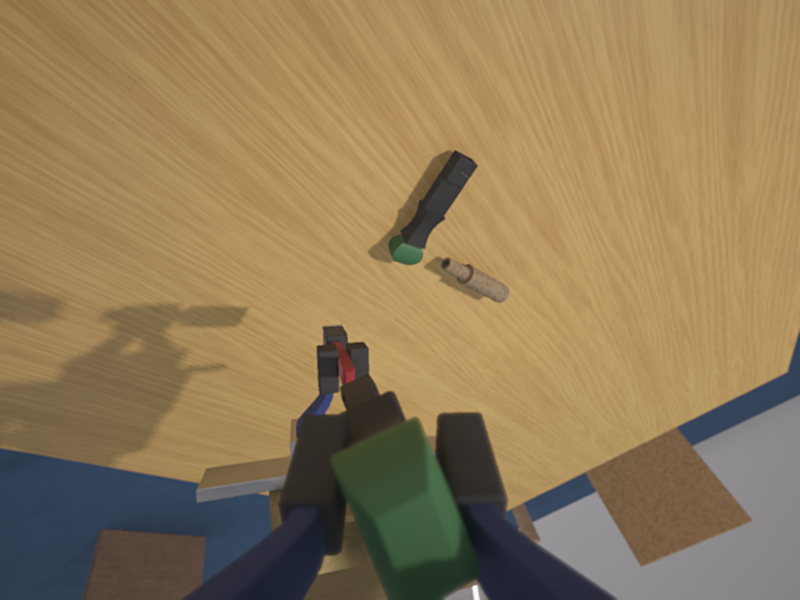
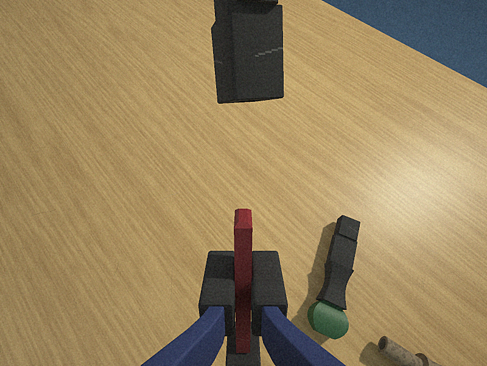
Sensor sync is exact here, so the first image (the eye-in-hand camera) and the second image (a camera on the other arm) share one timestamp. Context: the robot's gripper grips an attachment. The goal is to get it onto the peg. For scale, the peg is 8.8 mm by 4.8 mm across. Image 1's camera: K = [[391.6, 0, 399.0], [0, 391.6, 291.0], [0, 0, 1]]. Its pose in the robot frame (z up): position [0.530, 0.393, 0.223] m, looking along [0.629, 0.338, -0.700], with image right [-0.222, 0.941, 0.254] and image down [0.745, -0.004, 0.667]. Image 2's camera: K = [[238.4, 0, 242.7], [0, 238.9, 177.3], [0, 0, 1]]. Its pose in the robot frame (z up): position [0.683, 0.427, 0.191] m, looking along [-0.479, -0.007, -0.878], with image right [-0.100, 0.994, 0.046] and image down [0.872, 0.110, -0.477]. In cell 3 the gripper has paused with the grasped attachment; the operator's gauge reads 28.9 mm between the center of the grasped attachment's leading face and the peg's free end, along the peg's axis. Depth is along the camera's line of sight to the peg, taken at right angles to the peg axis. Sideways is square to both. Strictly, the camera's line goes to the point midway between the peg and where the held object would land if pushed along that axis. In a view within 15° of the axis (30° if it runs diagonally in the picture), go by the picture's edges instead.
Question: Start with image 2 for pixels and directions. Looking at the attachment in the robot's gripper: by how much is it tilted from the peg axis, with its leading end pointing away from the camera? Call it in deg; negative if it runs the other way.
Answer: -8
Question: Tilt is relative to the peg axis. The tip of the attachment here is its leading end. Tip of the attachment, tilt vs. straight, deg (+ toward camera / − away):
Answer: 8°
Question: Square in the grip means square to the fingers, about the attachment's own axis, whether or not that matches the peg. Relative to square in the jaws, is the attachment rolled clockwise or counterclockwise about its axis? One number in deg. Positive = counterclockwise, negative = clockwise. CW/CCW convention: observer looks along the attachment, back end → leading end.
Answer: 22
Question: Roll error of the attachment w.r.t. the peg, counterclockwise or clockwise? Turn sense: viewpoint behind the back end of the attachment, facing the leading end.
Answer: Counterclockwise
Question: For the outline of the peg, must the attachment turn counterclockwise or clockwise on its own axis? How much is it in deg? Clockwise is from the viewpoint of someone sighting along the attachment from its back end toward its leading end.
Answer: Clockwise, 19 deg
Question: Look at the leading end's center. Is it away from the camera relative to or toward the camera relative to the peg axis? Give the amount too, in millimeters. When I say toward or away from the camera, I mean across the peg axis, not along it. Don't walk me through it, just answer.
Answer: Away, 2 mm
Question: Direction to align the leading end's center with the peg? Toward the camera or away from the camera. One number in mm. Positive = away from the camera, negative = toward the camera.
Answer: -2
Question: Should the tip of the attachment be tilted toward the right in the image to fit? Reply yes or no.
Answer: no
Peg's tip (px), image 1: (349, 379)
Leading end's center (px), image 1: (362, 400)
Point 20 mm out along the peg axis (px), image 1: (356, 396)
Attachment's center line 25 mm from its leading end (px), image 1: (370, 419)
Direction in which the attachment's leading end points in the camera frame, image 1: [-0.18, 0.06, 0.98]
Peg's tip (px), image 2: (243, 214)
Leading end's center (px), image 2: (247, 101)
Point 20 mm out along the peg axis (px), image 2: (243, 142)
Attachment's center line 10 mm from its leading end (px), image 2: (245, 52)
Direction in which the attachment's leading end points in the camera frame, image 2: [0.06, 0.96, 0.28]
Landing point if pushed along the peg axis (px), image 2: (247, 211)
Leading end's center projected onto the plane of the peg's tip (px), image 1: (351, 375)
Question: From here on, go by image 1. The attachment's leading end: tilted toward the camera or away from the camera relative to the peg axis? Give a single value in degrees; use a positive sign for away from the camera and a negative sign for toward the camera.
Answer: 9
